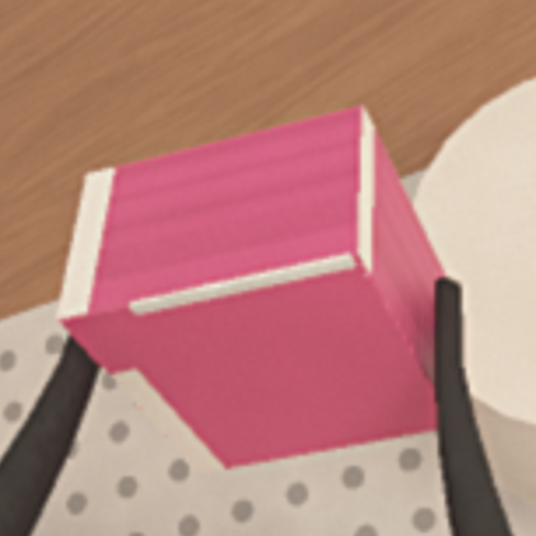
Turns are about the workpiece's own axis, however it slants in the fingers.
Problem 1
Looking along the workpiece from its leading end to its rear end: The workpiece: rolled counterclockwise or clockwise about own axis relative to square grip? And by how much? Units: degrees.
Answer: clockwise, 17.8 deg
